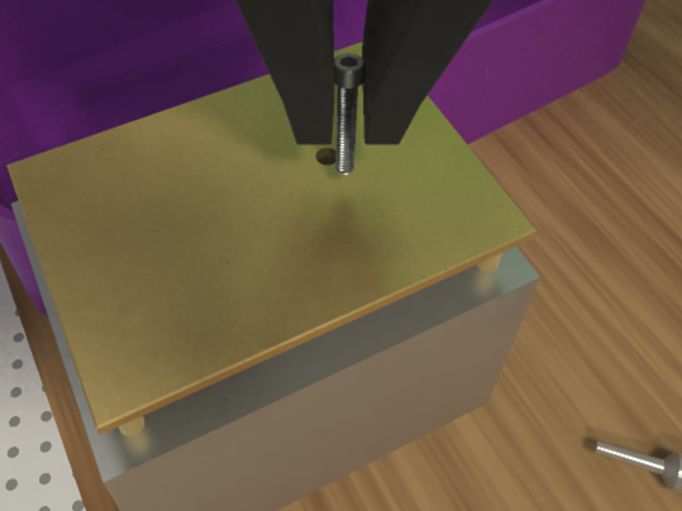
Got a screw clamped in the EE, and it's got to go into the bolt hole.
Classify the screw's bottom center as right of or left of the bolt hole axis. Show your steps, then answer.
Bottom at [344, 168], bolt hole at [327, 156]
Gap along the axis ≈ 6.7 mm
Pushed straight in, it lands at [343, 188]
Its miss has a component of 17.7 px right
Scale that way ≈ 4.6 px/mm
Offset = 17.7 / 4.6 = 3.8 mm
So: Right
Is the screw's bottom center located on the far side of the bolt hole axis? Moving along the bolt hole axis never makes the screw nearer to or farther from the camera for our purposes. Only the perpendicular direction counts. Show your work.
Bottom at [344, 168], bolt hole at [327, 156]
Gap along the axis ≈ 6.7 mm
Pushed straight in, it lands at [343, 188]
Its miss has a component of 31.0 px towards the camera
Scale that way ≈ 3.6 px/mm
Offset = 31.0 / 3.6 = 8.6 mm
So: No
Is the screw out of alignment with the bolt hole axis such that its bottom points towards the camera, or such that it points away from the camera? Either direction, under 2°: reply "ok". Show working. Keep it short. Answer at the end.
Bottom at [344, 168]
20 mm back along its center line: [347, 93]
If it were straight, that would be at [348, 102]
The difference has a component of 10.4 px away from the camera
At about 3.82 px/mm, that's 10.4 / 3.82 = 2.7 mm
Its top leans asin(2.7 / 20) = 8° that way, so its bottom points towards the camera
So: Towards
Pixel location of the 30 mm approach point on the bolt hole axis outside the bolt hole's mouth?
[329, 57]
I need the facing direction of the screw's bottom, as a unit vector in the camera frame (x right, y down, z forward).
[0.00, 0.73, 0.68]
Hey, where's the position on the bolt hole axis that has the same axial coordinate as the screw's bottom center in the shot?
[327, 136]
